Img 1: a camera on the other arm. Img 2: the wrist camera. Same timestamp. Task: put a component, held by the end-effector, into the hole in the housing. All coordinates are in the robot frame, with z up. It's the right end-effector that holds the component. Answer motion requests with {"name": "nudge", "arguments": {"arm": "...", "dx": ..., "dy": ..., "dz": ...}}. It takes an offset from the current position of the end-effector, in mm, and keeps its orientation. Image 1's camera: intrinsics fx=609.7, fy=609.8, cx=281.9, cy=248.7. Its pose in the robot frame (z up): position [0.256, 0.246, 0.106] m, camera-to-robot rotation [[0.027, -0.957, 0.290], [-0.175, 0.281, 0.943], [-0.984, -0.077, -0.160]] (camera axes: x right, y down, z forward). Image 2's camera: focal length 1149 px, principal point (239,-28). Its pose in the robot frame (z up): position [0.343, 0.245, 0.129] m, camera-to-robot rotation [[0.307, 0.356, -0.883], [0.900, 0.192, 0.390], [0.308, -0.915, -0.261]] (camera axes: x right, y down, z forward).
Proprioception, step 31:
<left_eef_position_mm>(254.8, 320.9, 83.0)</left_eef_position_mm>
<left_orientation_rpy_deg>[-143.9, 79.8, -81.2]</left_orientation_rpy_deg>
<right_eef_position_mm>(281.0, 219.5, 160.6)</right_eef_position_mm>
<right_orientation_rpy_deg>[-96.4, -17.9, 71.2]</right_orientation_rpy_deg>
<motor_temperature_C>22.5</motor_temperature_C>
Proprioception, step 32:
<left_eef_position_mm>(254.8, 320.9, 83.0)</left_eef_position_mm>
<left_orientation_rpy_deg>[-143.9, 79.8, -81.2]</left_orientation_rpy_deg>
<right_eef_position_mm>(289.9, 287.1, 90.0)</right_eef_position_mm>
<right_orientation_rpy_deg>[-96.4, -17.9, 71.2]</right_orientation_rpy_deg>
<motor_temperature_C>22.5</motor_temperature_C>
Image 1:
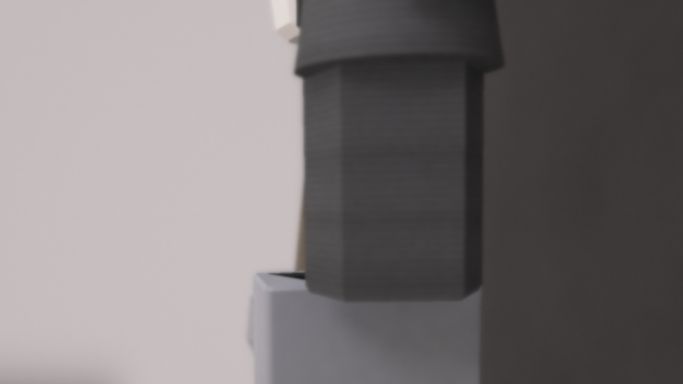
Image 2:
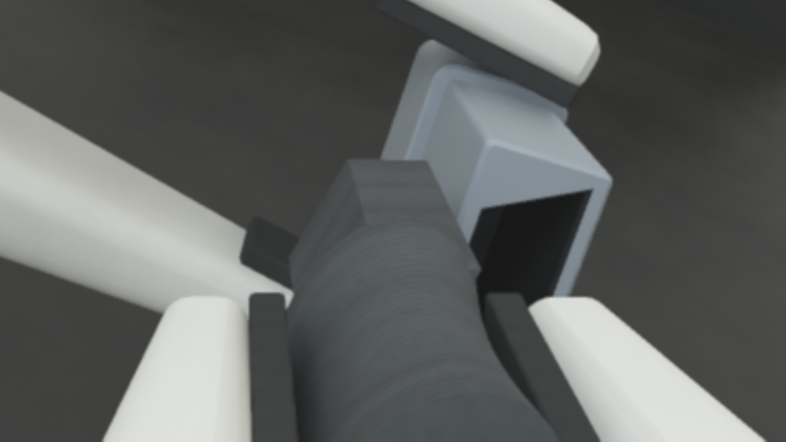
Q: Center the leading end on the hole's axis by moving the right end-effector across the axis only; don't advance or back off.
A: {"name": "nudge", "arguments": {"arm": "right", "dx": 5.6, "dy": 13.6, "dz": -1.0}}
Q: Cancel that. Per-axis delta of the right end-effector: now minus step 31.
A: (8.9, 67.6, -70.6)
